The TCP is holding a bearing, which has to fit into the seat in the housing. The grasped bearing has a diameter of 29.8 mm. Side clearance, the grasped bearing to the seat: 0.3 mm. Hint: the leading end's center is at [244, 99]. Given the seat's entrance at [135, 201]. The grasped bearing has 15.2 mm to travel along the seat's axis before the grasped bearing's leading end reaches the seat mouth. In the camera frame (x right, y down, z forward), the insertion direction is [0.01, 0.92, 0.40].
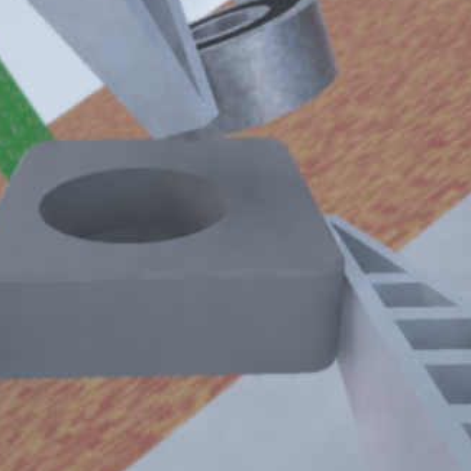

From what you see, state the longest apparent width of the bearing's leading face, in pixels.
193 px

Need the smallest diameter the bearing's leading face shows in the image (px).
52 px

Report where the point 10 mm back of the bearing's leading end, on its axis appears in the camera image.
[223, 38]

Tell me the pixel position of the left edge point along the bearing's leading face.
[156, 130]

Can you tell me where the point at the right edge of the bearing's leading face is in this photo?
[336, 65]

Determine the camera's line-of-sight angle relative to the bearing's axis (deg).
74°

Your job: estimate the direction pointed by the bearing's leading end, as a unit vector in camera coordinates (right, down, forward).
[0.36, 0.86, 0.37]

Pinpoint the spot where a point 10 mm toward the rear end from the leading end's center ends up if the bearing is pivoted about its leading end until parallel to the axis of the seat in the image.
[246, 34]

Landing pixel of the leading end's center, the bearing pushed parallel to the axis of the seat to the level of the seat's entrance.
[241, 188]

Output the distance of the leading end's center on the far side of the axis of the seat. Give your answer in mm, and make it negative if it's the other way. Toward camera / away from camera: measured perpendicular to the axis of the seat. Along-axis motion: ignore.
5.1

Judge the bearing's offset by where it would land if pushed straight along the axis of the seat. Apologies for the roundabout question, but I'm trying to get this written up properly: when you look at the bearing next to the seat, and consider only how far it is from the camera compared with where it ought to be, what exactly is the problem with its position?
It's too far from the camera

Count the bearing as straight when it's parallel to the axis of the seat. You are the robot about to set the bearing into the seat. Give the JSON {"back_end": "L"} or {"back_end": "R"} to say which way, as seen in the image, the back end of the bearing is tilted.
{"back_end": "L"}

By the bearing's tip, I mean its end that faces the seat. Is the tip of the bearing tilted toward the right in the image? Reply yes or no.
yes
